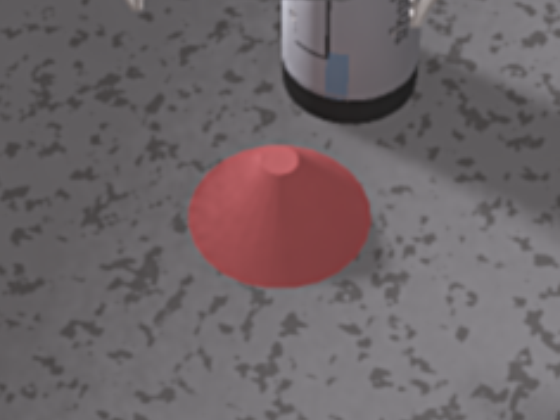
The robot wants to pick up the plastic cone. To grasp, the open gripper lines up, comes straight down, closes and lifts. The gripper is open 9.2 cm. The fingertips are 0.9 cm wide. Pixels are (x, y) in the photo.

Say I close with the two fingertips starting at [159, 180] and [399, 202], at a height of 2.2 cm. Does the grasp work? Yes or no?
No
